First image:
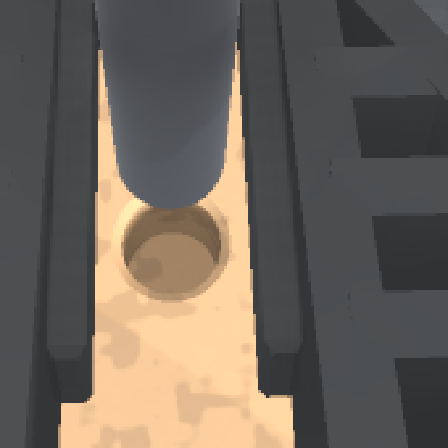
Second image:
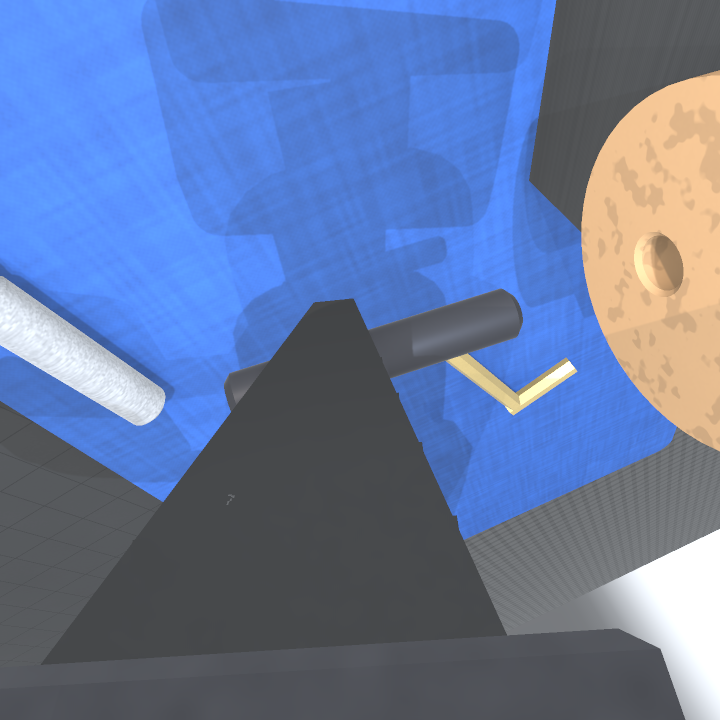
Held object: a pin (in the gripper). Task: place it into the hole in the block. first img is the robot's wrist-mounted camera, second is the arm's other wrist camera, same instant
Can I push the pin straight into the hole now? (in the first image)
Yes. It's lined up and straight, so slide it straight in.
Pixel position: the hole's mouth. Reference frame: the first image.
x=171, y=242
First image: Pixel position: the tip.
x=170, y=160
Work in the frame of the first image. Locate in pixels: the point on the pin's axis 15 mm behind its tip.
x=169, y=87
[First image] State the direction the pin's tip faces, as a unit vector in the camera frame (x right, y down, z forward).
[-0.02, 0.40, 0.91]
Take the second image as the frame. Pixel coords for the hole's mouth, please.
x=657, y=264
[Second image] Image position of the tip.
x=513, y=311
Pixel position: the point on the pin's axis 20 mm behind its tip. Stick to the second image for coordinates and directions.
x=385, y=352
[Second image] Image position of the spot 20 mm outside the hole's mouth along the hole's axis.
x=539, y=303
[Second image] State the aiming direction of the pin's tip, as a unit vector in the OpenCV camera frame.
[0.95, -0.30, 0.12]
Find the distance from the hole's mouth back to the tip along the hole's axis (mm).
24.2 mm
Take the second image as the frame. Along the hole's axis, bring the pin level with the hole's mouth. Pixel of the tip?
x=657, y=264
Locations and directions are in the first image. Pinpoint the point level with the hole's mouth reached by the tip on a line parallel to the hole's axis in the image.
x=172, y=241
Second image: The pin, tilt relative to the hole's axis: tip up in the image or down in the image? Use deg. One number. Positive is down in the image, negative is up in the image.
0
